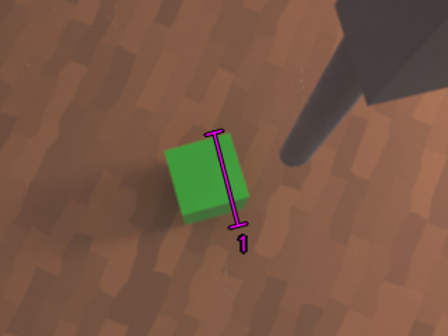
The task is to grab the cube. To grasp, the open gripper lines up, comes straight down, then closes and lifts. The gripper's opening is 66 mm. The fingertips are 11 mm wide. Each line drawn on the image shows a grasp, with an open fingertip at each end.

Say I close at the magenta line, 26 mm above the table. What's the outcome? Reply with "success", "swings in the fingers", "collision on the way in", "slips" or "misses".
success
